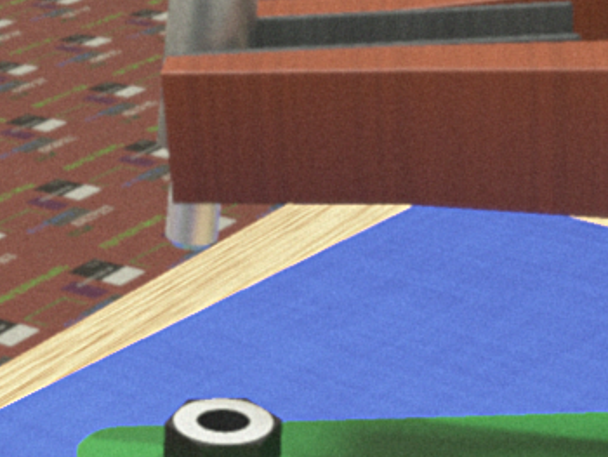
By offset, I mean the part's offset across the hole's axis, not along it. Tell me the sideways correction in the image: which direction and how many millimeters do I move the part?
Right, 3.9 mm

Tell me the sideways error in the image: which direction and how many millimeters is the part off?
Left, 3.9 mm

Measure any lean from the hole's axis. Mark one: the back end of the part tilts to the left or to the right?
right

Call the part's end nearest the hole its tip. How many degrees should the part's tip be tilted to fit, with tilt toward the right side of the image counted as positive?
4°

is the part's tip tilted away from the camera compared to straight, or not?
no

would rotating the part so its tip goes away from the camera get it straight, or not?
yes

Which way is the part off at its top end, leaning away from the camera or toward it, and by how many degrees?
Away from the camera, 2°
